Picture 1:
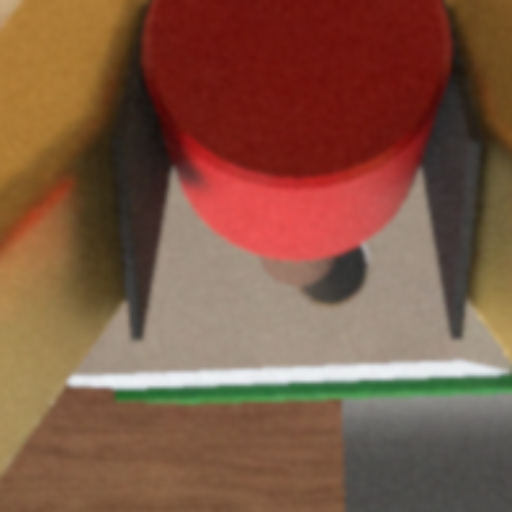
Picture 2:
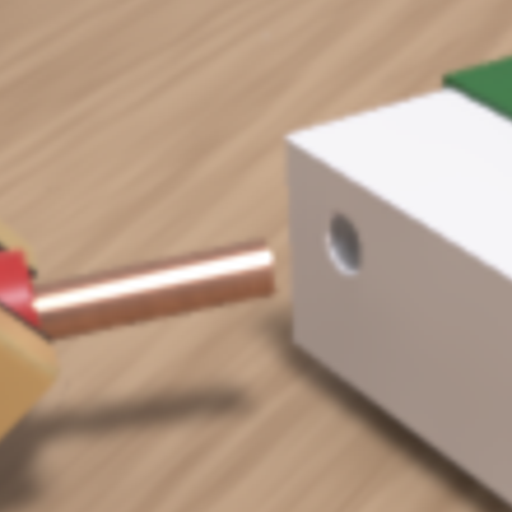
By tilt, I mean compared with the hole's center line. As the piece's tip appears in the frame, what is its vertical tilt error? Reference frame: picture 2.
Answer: Tip tilted down
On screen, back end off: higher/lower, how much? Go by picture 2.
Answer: Higher, 6°
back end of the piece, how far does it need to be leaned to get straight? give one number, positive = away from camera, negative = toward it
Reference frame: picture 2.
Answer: -21°
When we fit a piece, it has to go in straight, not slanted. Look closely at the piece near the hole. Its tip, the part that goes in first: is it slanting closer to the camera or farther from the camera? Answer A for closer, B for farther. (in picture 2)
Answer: A
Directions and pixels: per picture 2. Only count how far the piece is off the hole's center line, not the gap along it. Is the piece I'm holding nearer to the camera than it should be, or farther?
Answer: It's farther than it should be.
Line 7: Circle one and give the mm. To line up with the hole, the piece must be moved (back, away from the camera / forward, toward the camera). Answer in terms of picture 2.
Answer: Forward, toward the camera, 0.6 mm
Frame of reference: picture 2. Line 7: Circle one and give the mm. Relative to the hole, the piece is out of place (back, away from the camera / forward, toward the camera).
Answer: Back, away from the camera, 0.6 mm
